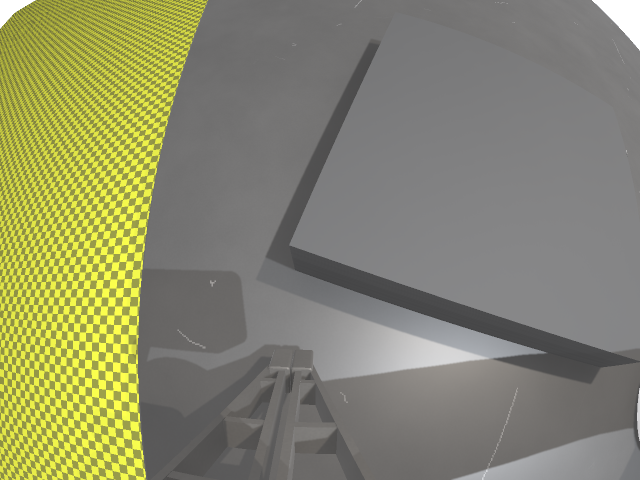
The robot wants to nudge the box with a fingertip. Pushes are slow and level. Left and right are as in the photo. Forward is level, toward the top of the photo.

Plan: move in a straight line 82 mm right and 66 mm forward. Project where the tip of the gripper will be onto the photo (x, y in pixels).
(467, 212)

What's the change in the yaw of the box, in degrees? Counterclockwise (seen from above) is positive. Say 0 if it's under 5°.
0

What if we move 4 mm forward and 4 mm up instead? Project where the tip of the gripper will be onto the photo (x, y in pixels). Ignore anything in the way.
(293, 351)

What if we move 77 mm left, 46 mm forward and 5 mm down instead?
(143, 255)
